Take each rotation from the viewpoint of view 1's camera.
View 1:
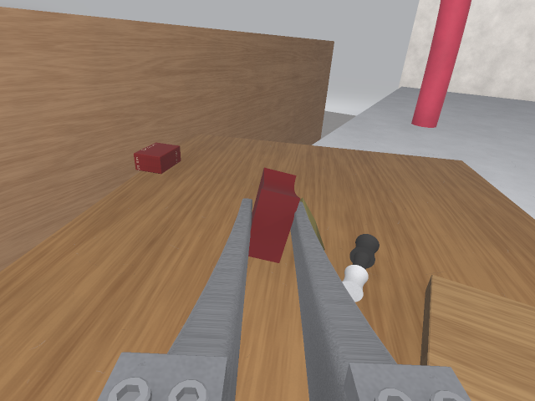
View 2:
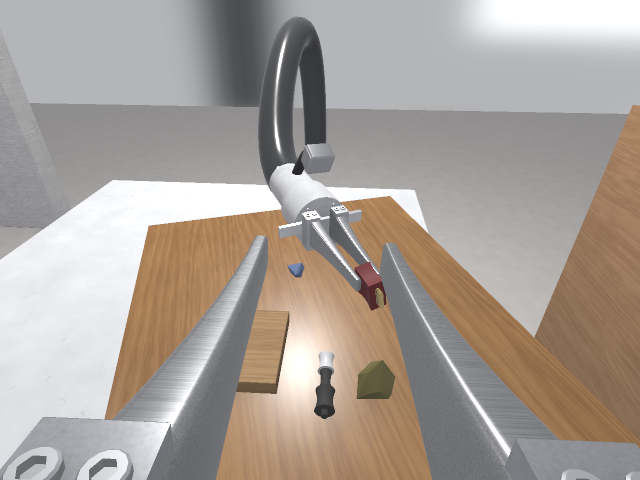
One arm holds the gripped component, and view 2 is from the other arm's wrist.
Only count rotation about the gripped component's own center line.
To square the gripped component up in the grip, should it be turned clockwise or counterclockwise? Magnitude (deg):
Counterclockwise, 11°
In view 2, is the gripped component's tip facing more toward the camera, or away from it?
Toward
